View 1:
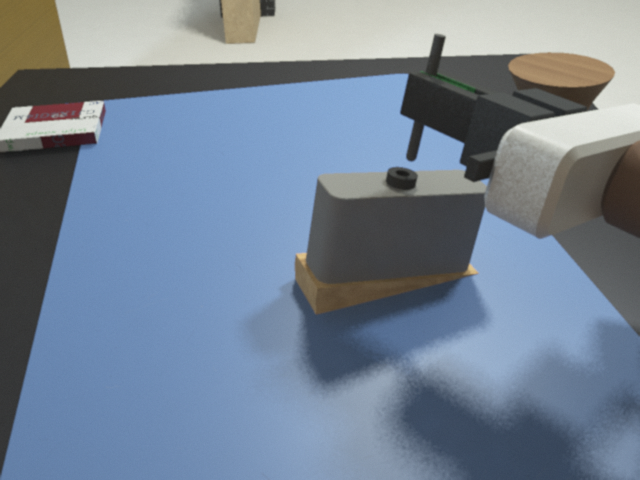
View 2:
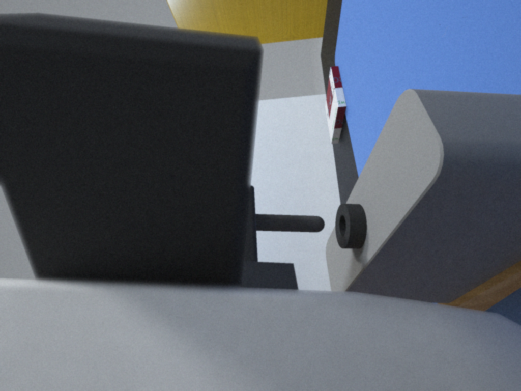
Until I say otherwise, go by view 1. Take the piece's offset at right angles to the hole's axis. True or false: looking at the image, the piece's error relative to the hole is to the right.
True
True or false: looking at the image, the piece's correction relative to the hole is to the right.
False
